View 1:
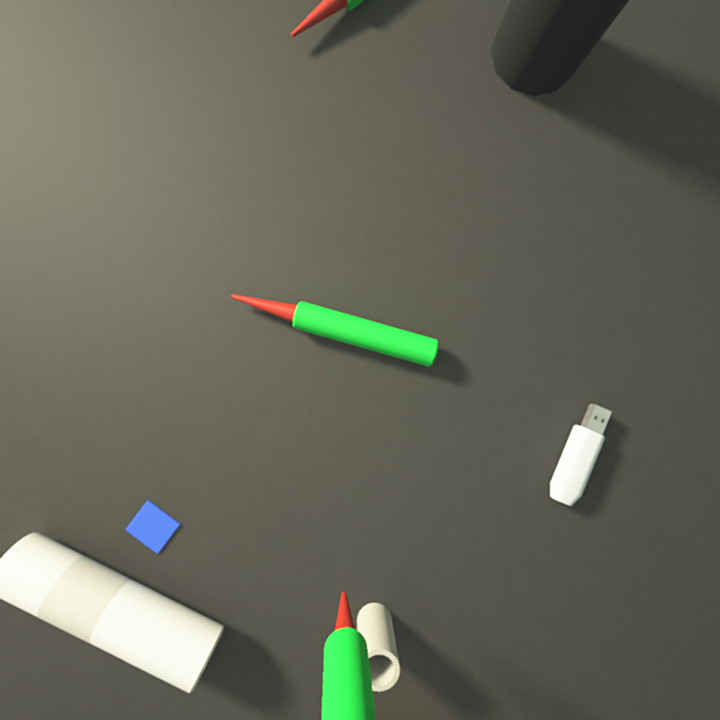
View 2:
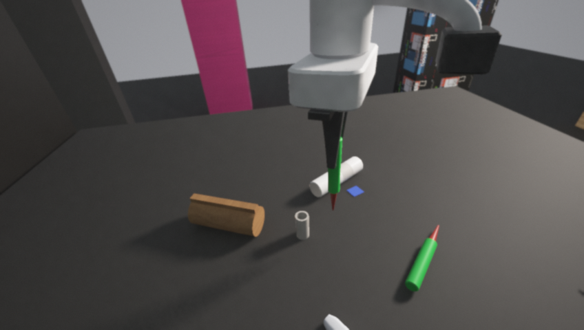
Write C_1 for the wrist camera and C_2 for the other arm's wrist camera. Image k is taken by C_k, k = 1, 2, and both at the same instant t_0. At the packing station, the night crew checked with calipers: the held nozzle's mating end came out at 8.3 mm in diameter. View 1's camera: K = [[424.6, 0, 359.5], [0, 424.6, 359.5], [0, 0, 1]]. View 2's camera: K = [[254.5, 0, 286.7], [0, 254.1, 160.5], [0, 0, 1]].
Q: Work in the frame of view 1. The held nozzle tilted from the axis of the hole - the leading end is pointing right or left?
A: left

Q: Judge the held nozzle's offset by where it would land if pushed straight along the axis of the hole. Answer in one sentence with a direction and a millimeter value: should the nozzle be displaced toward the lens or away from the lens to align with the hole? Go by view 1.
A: It should be displaced 34.3 mm away from the lens.

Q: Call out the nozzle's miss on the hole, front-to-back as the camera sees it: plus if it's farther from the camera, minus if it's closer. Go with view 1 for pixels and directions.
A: -34.3 mm

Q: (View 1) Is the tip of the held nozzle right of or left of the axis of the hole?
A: left
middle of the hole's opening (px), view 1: (379, 670)
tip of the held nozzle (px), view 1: (344, 593)
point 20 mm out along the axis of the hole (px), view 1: (382, 711)
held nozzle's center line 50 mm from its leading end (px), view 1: (347, 695)
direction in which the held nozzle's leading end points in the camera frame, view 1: [-0.06, 0.03, 1.00]
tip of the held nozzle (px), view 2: (333, 210)
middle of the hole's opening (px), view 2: (301, 215)
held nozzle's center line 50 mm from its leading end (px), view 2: (334, 176)
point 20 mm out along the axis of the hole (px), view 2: (301, 203)
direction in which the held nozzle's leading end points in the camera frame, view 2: [0.08, 0.81, 0.58]
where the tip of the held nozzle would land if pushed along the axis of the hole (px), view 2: (332, 215)
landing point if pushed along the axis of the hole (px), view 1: (344, 583)
